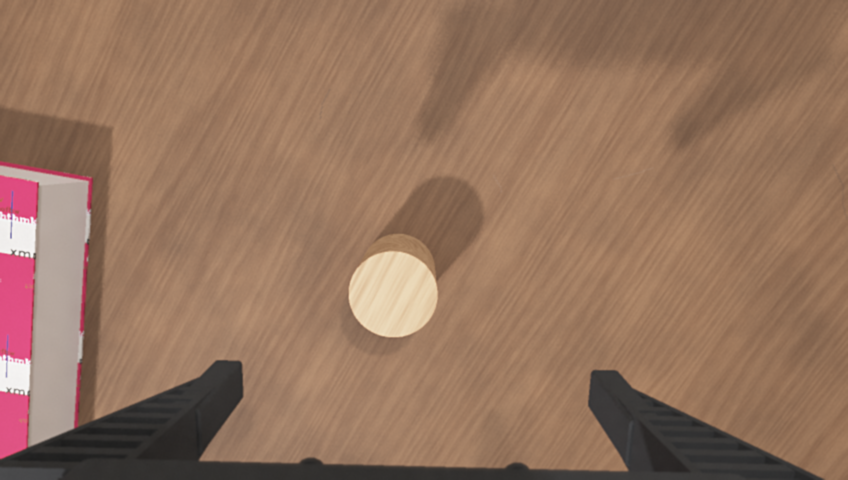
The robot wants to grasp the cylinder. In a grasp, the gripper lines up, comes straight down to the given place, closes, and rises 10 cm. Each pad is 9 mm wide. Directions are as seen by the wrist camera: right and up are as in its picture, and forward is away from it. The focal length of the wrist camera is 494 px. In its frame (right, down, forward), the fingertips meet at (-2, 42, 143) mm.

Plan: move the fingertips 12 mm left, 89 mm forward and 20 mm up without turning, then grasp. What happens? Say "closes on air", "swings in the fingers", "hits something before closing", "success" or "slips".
success

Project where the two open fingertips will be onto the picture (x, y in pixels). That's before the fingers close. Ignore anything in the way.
(286, 282) and (499, 288)

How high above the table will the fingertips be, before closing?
20 mm
